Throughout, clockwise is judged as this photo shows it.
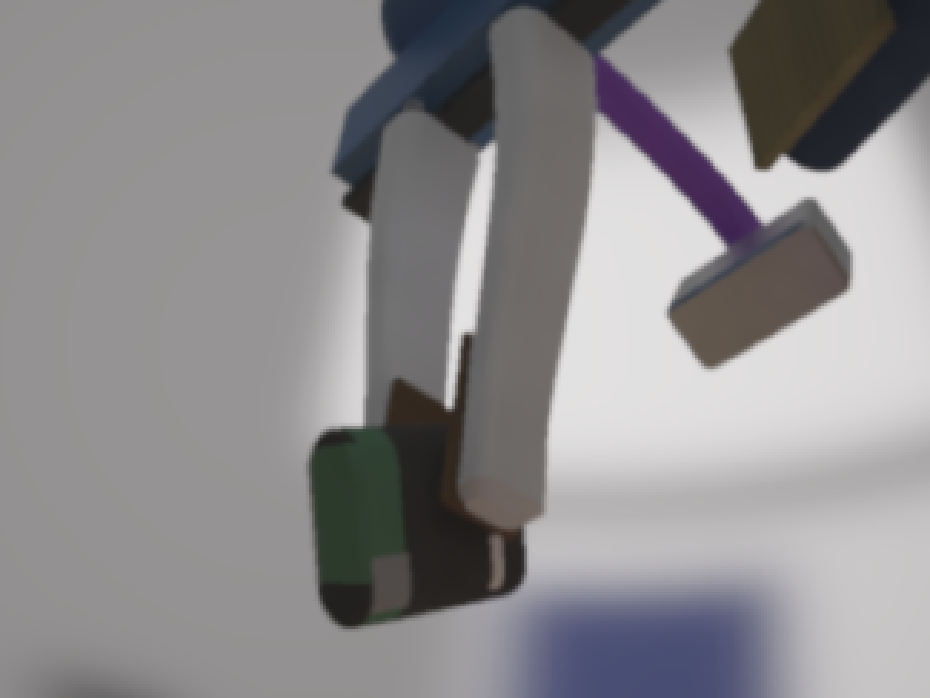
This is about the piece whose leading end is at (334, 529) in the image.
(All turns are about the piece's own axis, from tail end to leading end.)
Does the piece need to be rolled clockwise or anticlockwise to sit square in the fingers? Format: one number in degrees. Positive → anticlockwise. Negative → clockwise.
17
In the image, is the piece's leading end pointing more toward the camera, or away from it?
toward
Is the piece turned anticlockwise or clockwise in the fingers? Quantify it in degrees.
clockwise, 17 degrees
